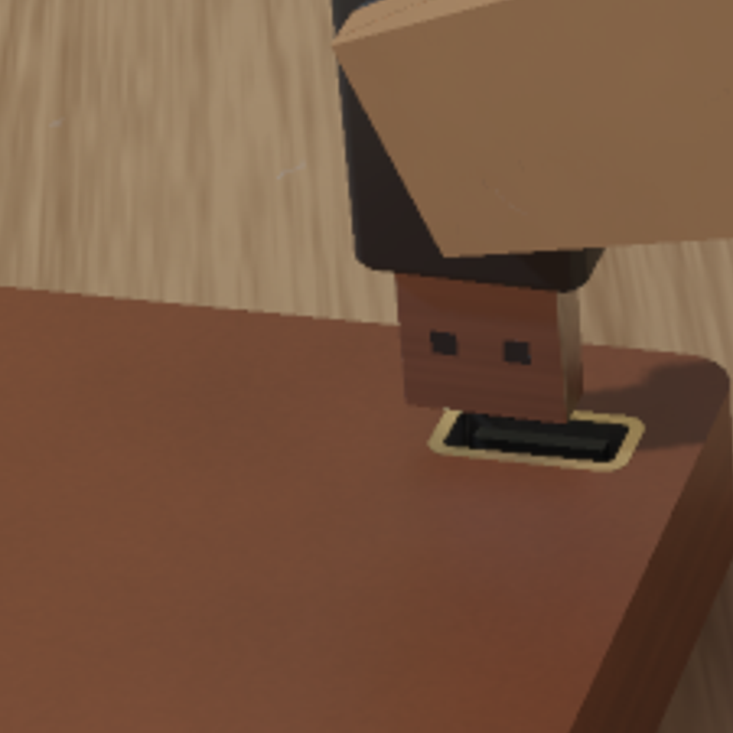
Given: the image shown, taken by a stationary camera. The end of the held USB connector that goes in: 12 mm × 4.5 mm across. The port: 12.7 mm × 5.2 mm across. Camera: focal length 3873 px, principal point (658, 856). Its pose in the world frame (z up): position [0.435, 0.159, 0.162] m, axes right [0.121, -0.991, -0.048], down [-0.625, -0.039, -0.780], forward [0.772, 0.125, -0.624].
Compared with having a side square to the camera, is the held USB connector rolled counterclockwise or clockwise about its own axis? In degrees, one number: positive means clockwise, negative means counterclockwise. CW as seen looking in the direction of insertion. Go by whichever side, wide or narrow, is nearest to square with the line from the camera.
19
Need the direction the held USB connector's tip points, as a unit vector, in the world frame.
[0.02, 0.02, -1.00]
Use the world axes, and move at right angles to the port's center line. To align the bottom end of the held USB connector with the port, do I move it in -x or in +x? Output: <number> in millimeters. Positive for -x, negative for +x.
0
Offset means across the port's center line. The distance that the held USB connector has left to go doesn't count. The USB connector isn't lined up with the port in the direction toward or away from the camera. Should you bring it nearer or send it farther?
Nearer
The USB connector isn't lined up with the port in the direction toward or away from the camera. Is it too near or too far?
Too far
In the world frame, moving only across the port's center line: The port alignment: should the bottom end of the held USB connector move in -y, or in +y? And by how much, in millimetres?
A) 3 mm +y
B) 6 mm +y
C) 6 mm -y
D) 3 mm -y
D
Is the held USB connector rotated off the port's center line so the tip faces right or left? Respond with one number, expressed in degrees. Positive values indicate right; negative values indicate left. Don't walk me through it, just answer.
-1
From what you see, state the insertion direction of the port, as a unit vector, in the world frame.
[0.00, 0.00, -1.00]
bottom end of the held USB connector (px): (494, 399)
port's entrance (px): (536, 435)
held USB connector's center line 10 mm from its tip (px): (486, 277)
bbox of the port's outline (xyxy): [440, 408, 631, 464]
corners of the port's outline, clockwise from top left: (462, 408), (631, 425), (612, 464), (440, 446)
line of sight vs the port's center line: 58 degrees
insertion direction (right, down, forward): [0.05, 0.78, 0.62]
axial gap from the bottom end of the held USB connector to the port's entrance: 3 mm
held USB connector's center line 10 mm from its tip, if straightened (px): (483, 276)
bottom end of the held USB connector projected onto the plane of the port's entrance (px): (497, 434)
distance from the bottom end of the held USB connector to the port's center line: 3 mm
